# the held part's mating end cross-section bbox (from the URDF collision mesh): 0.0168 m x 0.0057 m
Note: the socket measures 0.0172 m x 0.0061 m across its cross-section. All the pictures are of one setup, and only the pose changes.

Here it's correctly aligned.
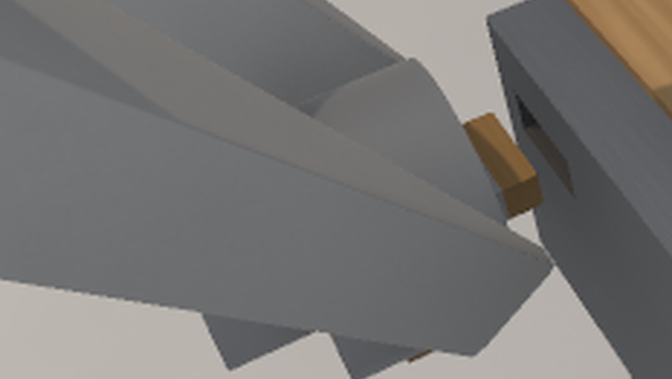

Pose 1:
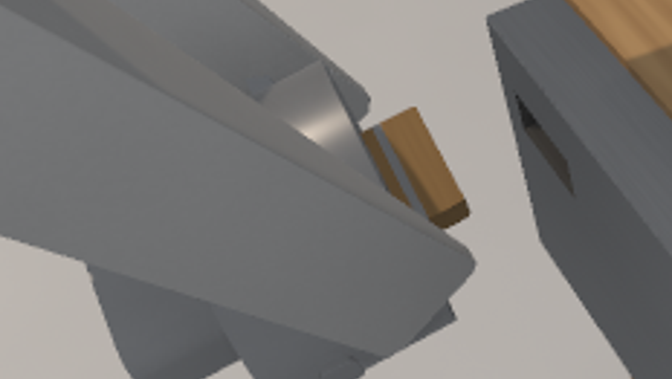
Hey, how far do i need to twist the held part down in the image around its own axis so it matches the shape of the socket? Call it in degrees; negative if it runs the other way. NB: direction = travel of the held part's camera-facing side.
-22
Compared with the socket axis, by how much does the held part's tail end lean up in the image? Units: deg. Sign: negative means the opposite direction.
-4
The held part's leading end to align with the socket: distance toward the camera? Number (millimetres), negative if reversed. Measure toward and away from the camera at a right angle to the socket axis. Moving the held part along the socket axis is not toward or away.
-4
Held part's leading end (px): (443, 159)
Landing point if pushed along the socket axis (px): (539, 118)
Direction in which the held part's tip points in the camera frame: [0.87, -0.45, 0.20]

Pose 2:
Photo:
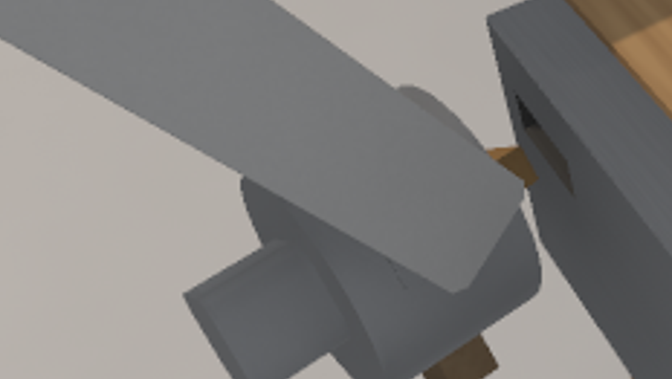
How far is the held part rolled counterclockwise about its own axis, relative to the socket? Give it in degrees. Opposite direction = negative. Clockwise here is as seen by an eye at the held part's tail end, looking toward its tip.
34
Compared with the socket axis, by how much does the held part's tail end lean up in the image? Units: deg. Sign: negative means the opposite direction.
-8
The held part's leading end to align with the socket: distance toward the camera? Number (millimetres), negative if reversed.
4
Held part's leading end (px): (510, 163)
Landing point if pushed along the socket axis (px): (541, 149)
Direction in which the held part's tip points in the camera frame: [0.76, -0.47, 0.44]

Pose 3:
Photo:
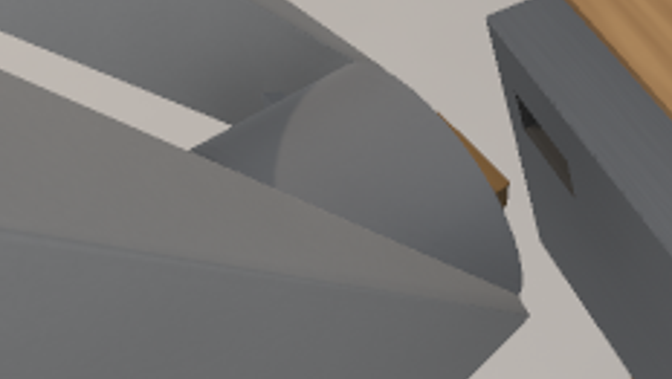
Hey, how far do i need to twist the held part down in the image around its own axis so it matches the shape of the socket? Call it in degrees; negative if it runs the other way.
-17
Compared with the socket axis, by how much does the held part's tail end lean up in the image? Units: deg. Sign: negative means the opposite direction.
-8
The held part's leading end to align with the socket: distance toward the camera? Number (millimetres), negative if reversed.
-2
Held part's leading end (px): (472, 157)
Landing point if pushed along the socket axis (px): (540, 128)
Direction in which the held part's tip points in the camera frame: [0.71, -0.43, 0.56]
